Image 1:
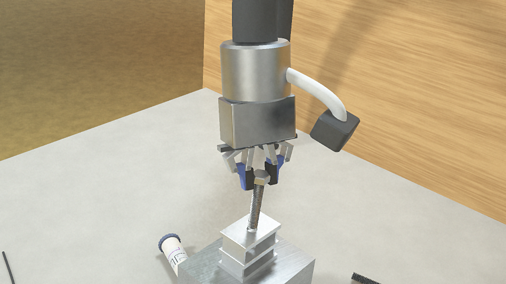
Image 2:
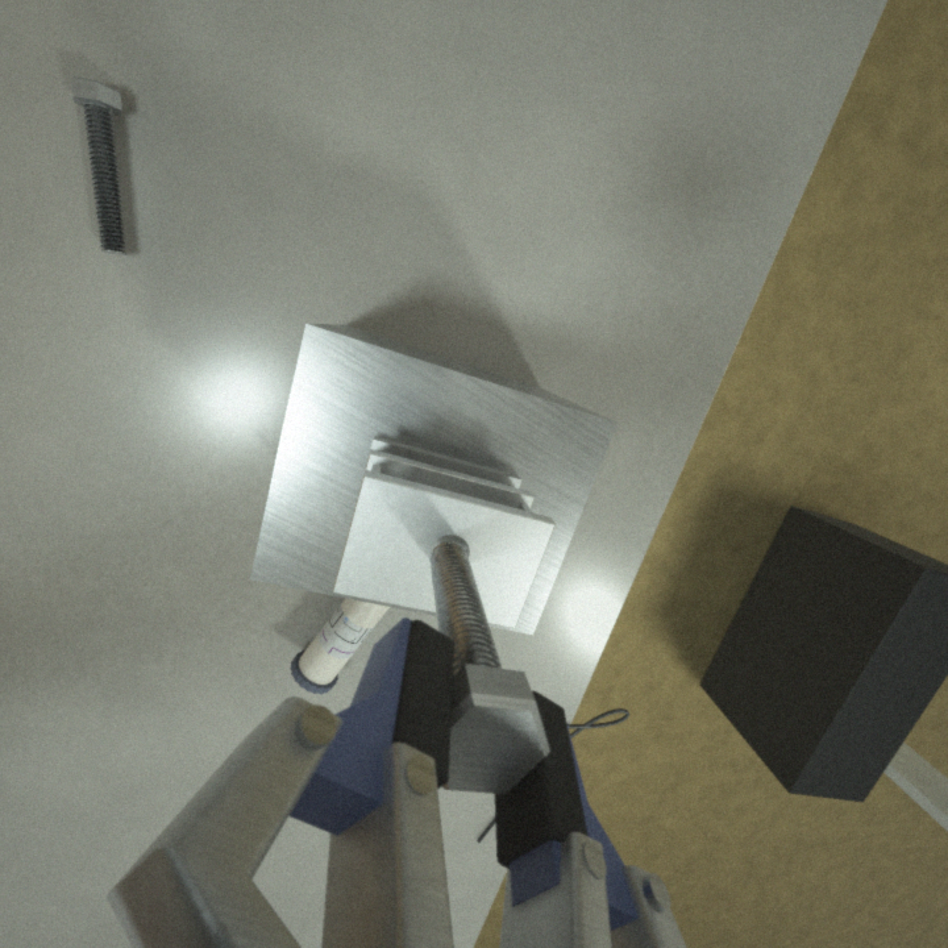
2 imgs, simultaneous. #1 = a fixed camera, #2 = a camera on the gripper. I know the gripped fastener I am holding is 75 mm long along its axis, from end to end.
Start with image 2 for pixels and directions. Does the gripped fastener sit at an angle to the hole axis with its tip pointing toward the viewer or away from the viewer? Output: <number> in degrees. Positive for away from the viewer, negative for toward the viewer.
3
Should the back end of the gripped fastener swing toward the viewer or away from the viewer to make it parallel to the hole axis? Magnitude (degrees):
3 degrees away
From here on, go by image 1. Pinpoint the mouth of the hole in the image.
[252, 228]
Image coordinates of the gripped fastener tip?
[252, 226]
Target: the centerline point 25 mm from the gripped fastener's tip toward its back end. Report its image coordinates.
[255, 209]
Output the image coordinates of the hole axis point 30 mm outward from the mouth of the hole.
[254, 208]
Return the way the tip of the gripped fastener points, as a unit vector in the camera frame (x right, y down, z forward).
[-0.12, 0.85, 0.51]
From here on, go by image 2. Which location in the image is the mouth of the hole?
[450, 552]
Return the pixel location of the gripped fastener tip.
[448, 557]
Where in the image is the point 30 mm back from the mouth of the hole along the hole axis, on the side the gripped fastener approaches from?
[460, 605]
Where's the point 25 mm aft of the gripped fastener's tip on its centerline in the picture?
[457, 596]
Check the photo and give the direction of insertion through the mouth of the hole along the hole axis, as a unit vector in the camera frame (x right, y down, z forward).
[-0.14, -0.30, 0.94]
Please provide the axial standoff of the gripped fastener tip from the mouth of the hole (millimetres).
3.0
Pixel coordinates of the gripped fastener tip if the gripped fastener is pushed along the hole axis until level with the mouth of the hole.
[447, 553]
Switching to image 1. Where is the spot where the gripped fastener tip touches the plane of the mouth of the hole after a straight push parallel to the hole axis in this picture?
[252, 228]
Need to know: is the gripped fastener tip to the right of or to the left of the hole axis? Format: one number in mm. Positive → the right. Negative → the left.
0.2
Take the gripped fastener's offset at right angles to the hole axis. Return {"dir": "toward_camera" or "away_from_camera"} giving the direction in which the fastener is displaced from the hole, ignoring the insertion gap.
{"dir": "away_from_camera"}
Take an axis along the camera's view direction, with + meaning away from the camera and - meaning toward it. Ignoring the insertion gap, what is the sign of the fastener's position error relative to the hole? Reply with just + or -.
+
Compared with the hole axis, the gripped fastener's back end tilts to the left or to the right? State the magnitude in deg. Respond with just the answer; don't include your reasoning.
3 degrees right
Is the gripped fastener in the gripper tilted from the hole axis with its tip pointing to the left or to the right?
Left
